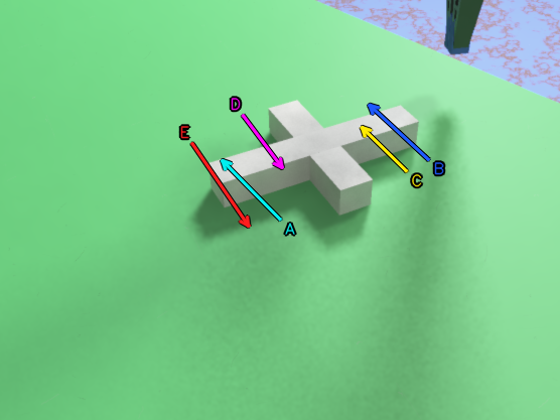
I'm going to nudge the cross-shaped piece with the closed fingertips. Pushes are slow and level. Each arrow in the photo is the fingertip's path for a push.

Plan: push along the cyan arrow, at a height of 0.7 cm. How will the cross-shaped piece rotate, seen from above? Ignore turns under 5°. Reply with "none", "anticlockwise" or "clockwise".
clockwise
